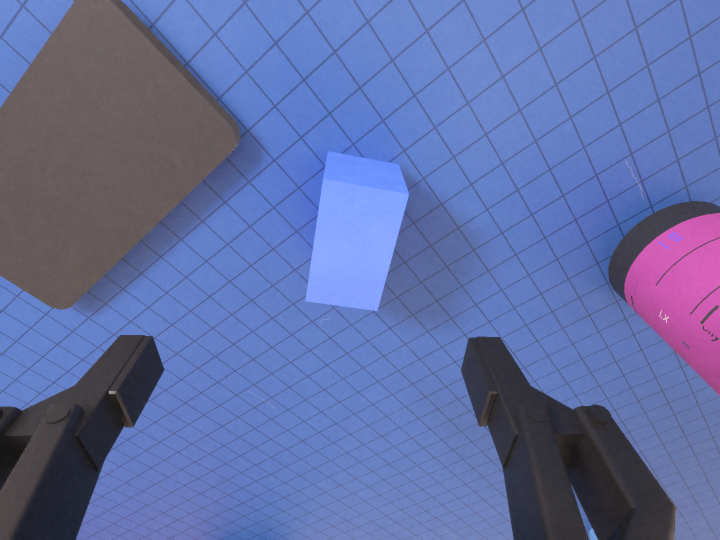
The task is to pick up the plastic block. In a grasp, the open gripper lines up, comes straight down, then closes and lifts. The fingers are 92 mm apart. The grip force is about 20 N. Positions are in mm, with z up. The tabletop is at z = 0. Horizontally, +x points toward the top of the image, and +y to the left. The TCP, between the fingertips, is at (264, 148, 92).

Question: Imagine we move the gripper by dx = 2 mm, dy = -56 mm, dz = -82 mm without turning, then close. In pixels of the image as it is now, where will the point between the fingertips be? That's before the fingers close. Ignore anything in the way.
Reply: (442, 227)

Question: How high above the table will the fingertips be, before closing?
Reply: 10 mm

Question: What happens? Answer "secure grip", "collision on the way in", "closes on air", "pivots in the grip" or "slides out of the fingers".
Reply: collision on the way in
